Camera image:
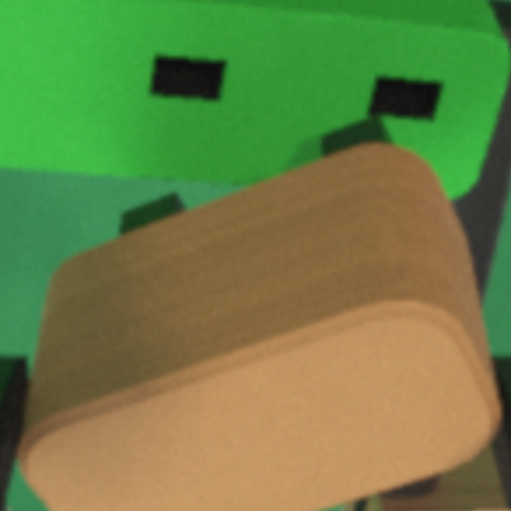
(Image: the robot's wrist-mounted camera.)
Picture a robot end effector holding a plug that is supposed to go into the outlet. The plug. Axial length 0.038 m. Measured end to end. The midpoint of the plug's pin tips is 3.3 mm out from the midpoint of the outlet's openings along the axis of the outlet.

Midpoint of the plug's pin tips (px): (255, 175)
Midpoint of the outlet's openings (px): (298, 88)
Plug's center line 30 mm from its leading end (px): (255, 379)
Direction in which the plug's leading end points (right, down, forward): [0.00, -0.62, 0.79]
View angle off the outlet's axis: 33.2°
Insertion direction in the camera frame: [-0.08, -0.65, 0.76]
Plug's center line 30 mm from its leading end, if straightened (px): (284, 388)
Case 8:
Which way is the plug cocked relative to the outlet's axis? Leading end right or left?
Right
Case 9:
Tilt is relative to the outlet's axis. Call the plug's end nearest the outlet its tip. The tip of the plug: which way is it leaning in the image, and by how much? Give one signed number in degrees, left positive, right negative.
-4.3°
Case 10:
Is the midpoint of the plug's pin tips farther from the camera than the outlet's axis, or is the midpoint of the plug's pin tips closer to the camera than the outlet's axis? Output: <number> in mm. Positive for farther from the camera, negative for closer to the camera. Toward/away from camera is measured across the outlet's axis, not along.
7
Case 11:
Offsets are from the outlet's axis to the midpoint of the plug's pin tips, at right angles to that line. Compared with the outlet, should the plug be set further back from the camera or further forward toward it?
Further forward
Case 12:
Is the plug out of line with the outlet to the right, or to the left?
left
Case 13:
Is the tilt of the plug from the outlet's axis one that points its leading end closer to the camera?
No
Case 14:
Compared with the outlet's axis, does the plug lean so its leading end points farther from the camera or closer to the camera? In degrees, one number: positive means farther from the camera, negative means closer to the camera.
2.8
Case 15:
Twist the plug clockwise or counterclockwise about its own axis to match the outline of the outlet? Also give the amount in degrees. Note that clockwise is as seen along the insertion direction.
Clockwise, 33.8°
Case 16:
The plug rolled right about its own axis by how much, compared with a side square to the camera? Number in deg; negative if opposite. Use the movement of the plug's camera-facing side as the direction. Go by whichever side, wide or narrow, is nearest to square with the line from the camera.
-24.9
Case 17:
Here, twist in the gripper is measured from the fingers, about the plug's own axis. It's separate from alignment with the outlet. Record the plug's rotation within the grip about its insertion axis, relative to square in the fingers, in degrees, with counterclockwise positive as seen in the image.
+24.9°
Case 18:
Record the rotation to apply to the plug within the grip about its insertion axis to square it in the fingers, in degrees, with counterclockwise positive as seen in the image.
-24.9°
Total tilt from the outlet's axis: 5.1°
